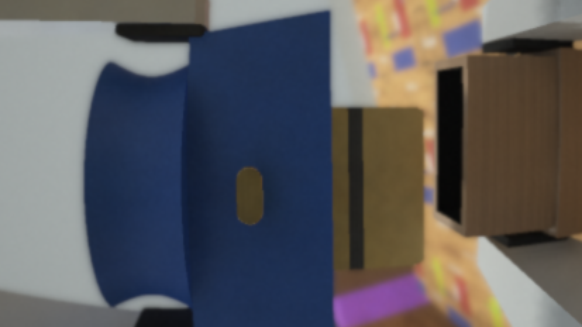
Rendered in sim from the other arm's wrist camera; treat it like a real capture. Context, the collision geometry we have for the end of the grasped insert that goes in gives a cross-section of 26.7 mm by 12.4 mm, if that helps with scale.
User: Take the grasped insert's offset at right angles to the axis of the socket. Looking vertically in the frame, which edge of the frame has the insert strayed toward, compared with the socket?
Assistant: The bottom edge
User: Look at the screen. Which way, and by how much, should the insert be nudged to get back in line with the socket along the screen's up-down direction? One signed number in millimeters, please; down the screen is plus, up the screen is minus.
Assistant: -6.9 mm
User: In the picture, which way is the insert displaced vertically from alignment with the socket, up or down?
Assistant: Down
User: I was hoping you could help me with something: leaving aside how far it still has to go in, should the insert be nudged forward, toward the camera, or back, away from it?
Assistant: forward
